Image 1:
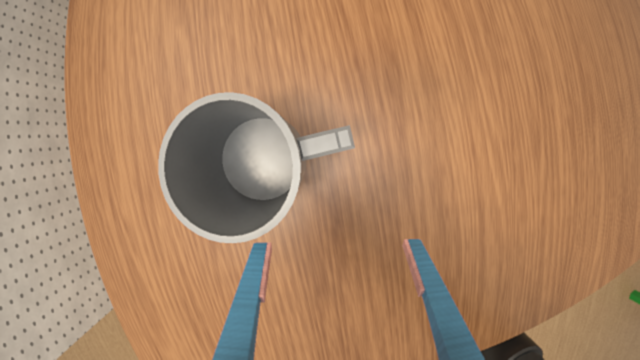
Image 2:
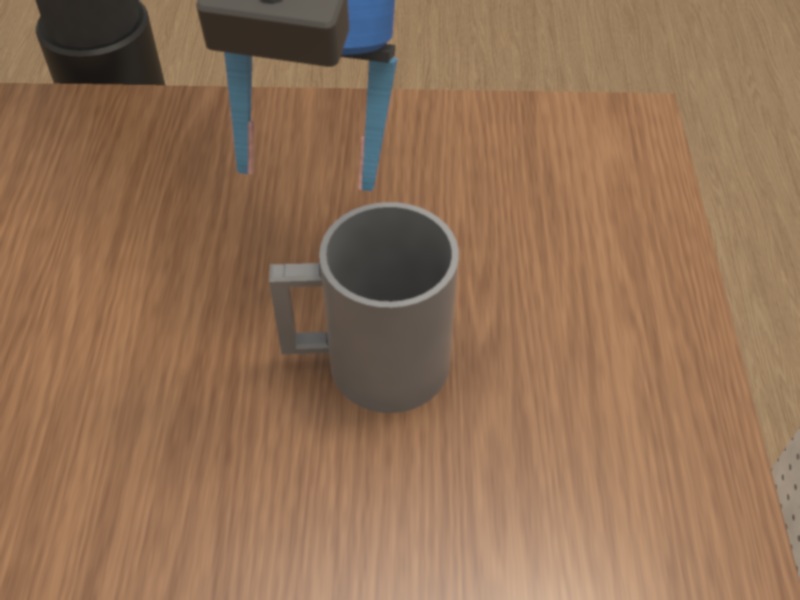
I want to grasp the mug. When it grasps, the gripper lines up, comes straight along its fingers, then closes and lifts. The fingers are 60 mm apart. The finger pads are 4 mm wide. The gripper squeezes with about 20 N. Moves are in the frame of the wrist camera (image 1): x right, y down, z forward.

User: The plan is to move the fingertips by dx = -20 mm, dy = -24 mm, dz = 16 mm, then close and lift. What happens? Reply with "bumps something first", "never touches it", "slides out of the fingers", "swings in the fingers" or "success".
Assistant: success
